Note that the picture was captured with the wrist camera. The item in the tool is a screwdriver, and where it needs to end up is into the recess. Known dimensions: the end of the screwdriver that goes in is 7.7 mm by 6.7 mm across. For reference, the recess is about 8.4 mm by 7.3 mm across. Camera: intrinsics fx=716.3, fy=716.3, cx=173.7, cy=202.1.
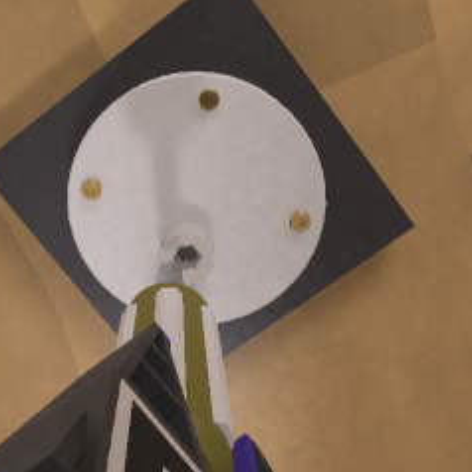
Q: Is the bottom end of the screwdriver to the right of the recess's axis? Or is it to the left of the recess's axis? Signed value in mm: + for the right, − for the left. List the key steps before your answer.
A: Leading end at (169, 271), recess at (186, 258)
Gap along the axis ≈ 9.5 mm
Pushed straight in, it lands at (171, 262)
Its miss has a component of 15.3 px to the left
Scale that way ≈ 3.24 px/mm
Offset = 15.3 / 3.24 = 4.7 mm
=> -4.7

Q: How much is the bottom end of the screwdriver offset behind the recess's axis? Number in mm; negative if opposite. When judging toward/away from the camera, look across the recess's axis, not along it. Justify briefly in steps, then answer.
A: Leading end at (169, 271), recess at (186, 258)
Gap along the axis ≈ 9.5 mm
Pushed straight in, it lands at (171, 262)
Its miss has a component of 4.7 px away from the viewer
Scale that way ≈ 3.1 px/mm
Offset = 4.7 / 3.1 = 1.5 mm
=> 1.5

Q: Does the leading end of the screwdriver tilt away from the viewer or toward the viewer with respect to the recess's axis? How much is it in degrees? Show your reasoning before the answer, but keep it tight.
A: Leading end at (169, 271)
30 mm back along its center line: (169, 307)
If it were straight, that would be at (165, 309)
The difference has a component of 2.4 px toward the viewer
At about 3.69 px/mm, that's 2.4 / 3.69 = 0.7 mm
Its tail end leans asin(0.7 / 30) = 1° that way, so its leading end points away from the viewer
=> 1° away

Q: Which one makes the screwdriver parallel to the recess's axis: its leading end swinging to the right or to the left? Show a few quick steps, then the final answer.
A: Leading end at (169, 271)
30 mm back along its center line: (169, 307)
If it were straight, that would be at (165, 309)
The difference has a component of 3.7 px to the right
At about 3.92 px/mm, that's 3.7 / 3.92 = 0.9 mm
Its tail end leans asin(0.9 / 30) = 2° that way, so its leading end points to the left
=> right

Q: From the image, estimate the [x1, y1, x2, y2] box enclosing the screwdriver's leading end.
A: [159, 261, 180, 282]

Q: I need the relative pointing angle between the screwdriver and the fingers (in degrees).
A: 0

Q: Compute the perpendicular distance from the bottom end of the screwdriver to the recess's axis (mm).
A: 4.9
